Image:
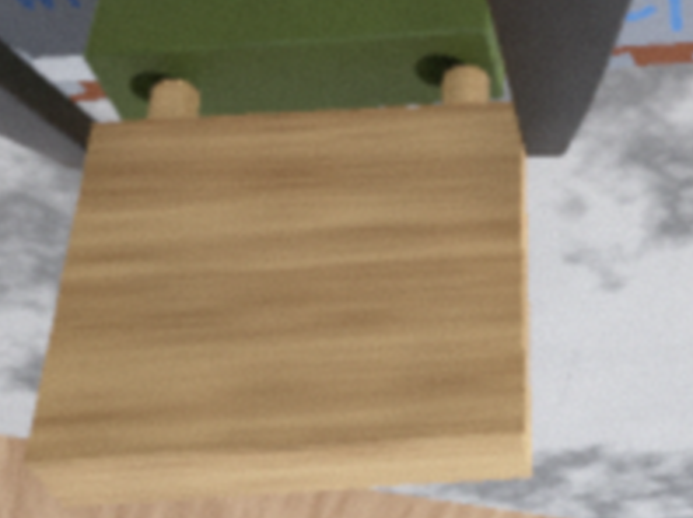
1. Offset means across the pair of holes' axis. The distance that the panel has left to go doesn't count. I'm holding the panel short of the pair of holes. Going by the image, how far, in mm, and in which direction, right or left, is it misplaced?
2.8 mm, right

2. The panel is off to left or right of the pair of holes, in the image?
Right

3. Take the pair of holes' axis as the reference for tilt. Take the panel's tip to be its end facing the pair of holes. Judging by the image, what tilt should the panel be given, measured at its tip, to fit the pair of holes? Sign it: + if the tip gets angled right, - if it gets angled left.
2°

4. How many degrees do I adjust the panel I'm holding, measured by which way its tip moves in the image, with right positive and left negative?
2°

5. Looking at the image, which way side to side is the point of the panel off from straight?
Left

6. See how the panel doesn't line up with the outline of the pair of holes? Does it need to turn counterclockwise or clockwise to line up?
counterclockwise
